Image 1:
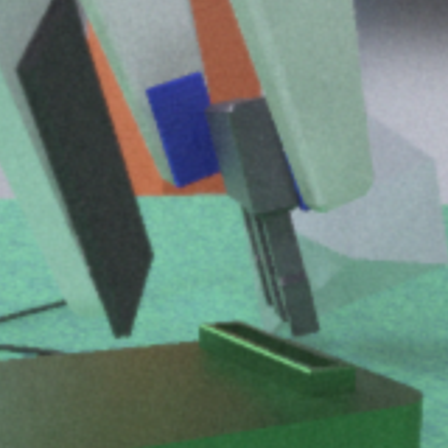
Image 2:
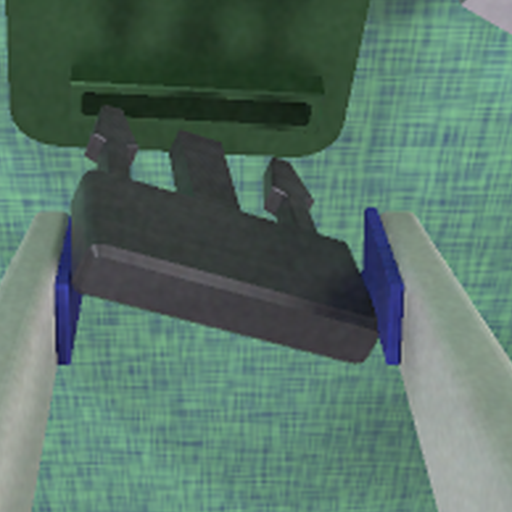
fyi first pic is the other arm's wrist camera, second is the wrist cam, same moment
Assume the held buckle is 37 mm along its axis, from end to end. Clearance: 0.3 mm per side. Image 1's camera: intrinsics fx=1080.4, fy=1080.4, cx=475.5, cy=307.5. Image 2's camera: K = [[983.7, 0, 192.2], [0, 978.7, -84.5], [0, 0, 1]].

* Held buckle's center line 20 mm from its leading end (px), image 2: (213, 224)
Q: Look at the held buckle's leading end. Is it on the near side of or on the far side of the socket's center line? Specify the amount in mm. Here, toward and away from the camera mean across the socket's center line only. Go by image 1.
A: 2 mm to the far side
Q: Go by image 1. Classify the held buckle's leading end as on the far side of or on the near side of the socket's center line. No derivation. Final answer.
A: Far side
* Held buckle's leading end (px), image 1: (291, 316)
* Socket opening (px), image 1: (272, 343)
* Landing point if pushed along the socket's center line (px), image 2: (194, 125)
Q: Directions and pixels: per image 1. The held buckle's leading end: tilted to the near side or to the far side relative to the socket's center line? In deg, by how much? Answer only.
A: 2° to the far side
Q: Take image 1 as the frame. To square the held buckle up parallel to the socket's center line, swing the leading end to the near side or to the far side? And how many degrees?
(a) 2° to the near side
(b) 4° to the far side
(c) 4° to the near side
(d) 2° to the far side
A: a
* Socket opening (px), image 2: (196, 109)
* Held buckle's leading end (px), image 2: (194, 145)
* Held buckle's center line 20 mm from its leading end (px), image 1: (261, 203)
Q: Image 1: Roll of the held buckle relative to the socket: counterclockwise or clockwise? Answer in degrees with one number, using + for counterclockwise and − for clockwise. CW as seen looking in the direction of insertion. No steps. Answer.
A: -20
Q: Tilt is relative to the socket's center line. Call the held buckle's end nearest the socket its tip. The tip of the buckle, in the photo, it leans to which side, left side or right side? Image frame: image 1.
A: right
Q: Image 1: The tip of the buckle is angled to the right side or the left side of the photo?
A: It is angled to the right side.
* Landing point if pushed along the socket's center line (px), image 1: (290, 341)
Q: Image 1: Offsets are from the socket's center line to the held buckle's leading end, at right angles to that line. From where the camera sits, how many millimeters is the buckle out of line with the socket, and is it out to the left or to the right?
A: 3 mm, to the right
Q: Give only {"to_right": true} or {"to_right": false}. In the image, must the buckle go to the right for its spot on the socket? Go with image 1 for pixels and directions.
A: {"to_right": false}
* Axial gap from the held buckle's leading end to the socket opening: 4 mm
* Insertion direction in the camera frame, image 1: [-0.05, 0.98, 0.18]
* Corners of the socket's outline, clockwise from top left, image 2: (80, 91), (312, 103), (308, 126), (80, 115)
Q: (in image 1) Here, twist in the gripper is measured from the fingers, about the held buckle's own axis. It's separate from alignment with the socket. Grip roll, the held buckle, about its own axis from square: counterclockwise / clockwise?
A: Clockwise
